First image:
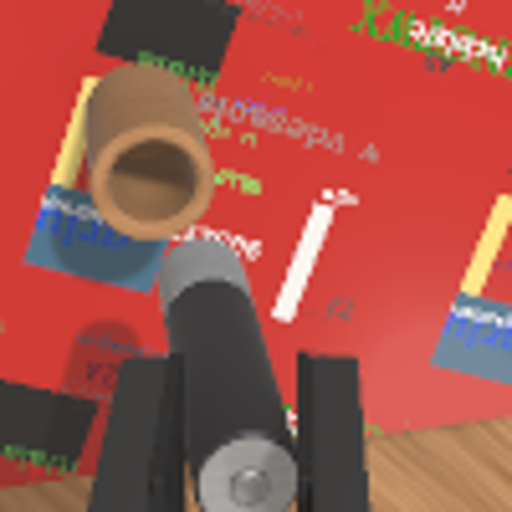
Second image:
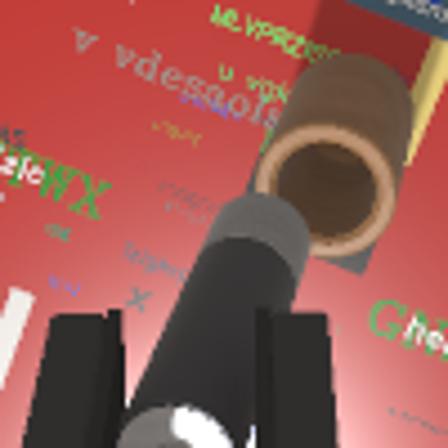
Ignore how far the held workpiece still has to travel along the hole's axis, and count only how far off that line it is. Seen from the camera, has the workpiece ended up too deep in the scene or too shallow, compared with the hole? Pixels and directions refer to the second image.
Too shallow
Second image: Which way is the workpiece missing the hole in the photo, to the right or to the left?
It's missing it to the left.
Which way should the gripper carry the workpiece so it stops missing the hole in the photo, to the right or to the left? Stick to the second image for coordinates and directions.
It should carry it to the right.
